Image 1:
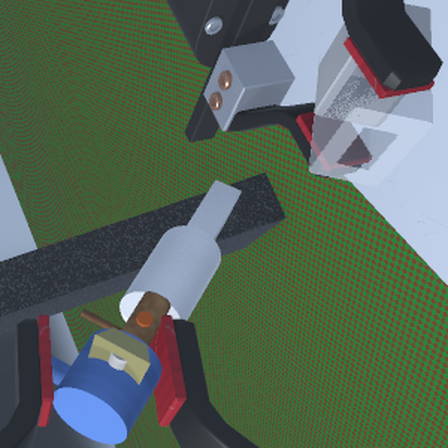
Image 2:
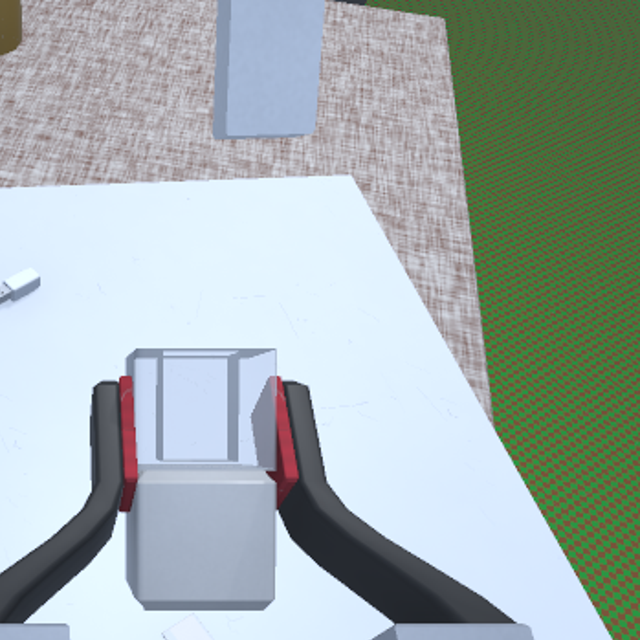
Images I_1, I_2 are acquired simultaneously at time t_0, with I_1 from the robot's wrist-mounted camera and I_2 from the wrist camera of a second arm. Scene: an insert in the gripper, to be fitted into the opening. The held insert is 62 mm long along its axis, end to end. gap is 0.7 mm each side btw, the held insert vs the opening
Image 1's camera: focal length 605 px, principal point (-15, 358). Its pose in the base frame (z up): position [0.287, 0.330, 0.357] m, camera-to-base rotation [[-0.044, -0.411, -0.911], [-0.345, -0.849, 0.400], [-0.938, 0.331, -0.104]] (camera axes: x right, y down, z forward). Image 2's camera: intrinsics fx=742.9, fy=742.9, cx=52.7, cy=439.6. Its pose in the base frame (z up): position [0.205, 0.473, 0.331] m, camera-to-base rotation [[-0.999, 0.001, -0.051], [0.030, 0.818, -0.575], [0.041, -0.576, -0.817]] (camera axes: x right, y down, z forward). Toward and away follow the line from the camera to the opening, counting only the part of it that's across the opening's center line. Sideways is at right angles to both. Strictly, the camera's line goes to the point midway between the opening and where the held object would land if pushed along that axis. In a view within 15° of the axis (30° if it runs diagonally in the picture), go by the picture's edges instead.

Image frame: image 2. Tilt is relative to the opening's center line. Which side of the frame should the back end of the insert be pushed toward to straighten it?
Left
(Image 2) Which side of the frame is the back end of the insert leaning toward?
Right
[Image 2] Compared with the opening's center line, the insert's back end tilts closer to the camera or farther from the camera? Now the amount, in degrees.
closer, 17°
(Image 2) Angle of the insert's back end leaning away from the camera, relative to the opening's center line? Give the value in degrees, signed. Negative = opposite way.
-17
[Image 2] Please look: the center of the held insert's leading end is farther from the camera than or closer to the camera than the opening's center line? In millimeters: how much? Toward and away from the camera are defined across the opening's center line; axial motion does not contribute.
closer, 29 mm
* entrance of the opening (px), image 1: (366, 149)
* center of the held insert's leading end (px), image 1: (221, 200)
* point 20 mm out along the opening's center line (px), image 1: (363, 218)
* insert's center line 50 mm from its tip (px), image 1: (117, 370)
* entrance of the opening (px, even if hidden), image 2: (196, 353)
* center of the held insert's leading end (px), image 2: (262, 136)
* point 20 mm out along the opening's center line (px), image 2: (196, 225)
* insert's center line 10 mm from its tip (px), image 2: (267, 40)
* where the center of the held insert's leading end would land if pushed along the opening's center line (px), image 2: (261, 328)
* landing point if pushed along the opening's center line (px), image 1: (233, 127)
